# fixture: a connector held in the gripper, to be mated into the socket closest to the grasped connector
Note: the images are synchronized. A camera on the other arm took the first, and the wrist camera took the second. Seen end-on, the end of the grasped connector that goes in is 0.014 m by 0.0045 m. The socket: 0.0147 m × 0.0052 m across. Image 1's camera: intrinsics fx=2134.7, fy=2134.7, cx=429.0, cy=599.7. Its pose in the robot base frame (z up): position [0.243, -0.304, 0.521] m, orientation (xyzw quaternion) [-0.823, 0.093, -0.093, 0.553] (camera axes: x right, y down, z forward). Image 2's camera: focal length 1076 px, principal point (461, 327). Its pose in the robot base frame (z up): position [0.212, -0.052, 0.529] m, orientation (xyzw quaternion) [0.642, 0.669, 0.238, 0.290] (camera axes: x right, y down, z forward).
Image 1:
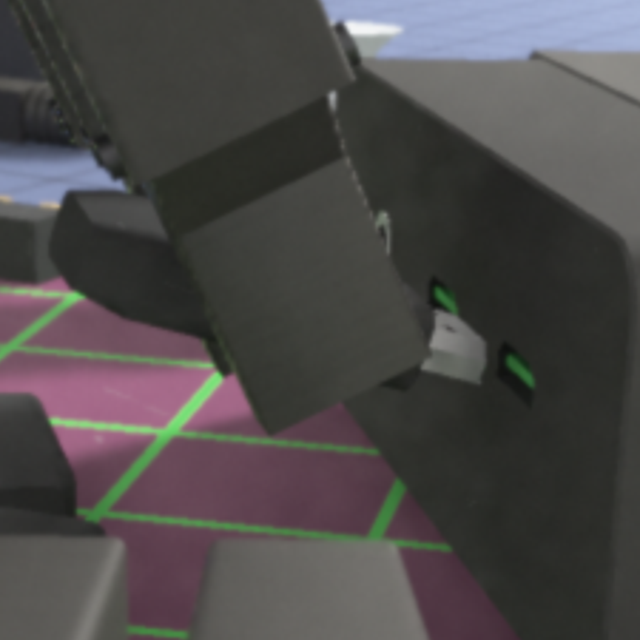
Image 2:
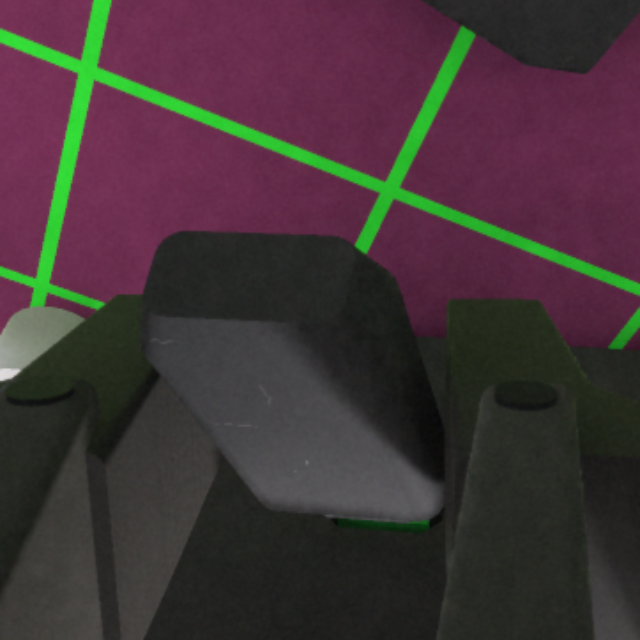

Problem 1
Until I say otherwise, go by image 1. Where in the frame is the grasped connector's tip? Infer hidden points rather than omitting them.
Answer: (465, 346)
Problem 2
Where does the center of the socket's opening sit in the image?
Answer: (515, 372)
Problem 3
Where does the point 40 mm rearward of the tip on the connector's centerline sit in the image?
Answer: (150, 261)
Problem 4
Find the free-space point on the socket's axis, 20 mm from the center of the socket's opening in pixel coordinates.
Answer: (353, 375)
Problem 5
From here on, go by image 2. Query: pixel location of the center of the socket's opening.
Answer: (382, 512)
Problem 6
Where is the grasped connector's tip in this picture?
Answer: (370, 502)
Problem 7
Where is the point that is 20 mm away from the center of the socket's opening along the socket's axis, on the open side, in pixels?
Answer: (375, 403)
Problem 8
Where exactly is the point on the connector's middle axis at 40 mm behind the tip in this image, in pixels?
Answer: (280, 335)
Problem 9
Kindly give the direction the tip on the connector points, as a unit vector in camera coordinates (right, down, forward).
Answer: [0.12, 0.49, 0.86]
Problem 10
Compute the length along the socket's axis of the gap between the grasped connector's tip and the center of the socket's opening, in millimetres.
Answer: 6.7 mm
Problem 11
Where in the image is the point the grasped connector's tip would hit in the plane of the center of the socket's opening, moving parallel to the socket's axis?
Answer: (373, 535)
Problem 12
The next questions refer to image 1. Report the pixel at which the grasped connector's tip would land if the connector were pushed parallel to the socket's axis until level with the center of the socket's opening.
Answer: (518, 345)
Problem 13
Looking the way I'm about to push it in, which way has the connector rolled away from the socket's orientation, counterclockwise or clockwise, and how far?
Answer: Clockwise, 2.9°.
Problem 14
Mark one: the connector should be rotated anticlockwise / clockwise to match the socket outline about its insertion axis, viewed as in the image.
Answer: anticlockwise
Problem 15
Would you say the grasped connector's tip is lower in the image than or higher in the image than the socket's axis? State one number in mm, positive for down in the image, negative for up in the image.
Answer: -3.2
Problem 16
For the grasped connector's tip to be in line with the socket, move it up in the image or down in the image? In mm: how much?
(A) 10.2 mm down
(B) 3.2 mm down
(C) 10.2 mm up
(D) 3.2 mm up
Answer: B
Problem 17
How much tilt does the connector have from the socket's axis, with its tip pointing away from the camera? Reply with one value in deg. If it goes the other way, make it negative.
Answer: +10.5
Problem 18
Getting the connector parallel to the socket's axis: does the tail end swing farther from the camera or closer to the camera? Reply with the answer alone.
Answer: Farther
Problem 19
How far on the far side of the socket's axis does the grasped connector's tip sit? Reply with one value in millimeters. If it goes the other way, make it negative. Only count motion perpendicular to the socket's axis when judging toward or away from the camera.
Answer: -1.6
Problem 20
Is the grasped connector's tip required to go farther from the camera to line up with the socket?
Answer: Yes
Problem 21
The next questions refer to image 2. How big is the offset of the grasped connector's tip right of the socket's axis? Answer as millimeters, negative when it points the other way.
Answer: -1.4
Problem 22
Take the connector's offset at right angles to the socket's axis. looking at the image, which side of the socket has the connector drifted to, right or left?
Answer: left
